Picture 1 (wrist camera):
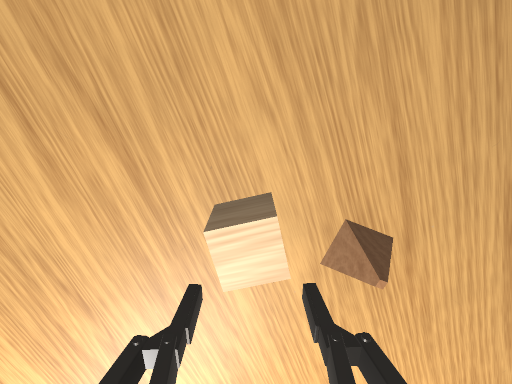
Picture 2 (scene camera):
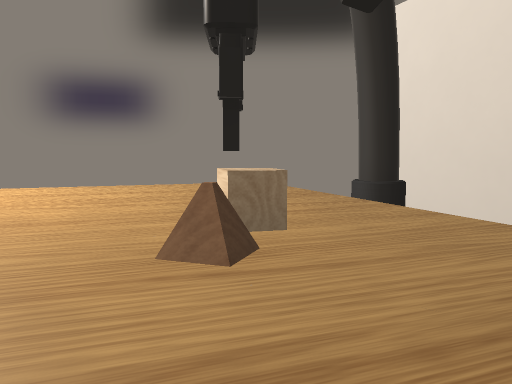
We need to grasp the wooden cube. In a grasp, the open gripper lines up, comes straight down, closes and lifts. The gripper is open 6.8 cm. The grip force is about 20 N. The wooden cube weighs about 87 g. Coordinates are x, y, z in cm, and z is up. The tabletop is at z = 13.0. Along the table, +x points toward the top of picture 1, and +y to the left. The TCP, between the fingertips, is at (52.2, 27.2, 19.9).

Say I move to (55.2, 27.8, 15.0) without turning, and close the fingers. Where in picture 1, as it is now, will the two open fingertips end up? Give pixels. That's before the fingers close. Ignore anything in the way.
(204, 220) and (286, 220)

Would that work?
Yes

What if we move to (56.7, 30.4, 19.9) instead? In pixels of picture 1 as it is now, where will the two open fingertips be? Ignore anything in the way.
(145, 231) and (255, 231)

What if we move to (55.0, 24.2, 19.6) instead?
(246, 252) and (349, 251)

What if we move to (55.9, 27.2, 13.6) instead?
(213, 205) and (290, 205)

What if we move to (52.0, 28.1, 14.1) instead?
(206, 248) and (280, 247)

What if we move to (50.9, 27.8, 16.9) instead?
(203, 277) and (286, 277)

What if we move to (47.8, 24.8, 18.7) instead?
(240, 325) and (326, 324)

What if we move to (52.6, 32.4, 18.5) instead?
(133, 272) and (227, 272)

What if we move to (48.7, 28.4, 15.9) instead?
(201, 291) and (278, 290)
